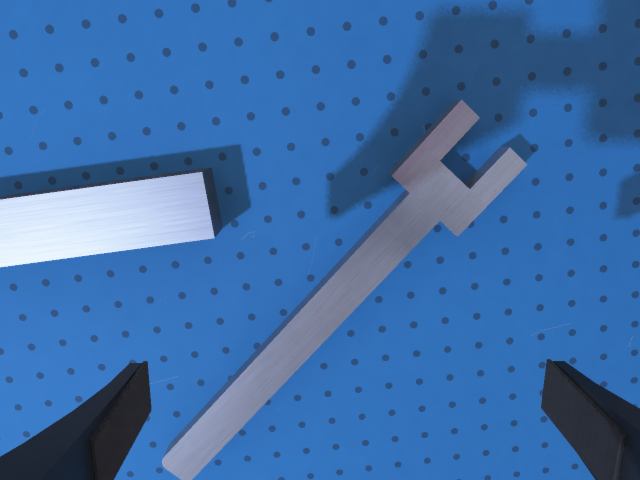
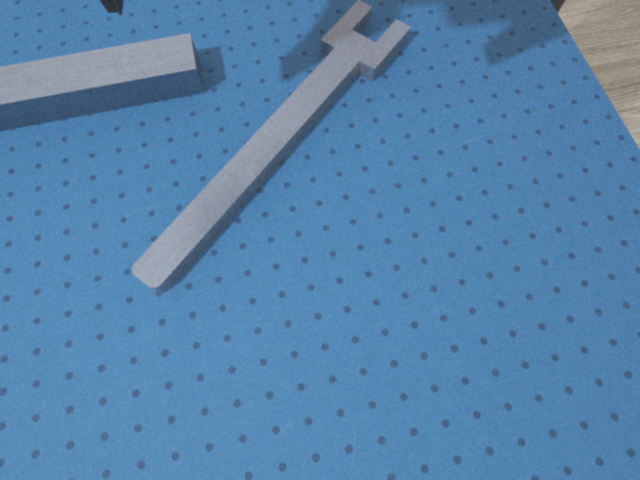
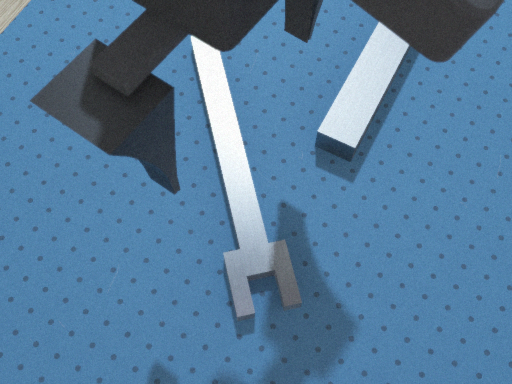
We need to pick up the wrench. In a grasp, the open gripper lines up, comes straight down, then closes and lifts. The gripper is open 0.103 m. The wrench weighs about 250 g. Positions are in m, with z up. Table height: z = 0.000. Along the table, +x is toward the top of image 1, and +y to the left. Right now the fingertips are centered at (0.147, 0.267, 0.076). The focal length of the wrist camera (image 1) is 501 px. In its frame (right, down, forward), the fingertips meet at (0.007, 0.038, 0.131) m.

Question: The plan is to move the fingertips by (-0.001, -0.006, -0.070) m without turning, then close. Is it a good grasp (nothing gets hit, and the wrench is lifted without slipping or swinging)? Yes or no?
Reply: Yes

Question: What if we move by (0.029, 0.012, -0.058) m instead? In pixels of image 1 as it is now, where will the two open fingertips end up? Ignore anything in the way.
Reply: (158, 228) and (445, 228)

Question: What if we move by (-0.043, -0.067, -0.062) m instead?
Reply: (373, 399) and (625, 397)
